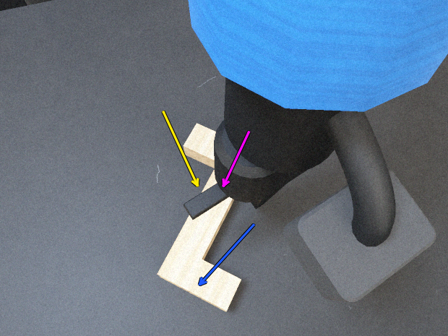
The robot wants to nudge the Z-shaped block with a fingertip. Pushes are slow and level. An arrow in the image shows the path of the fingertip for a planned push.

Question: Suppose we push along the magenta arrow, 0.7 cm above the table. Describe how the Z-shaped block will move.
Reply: It slides along with almost no turn.
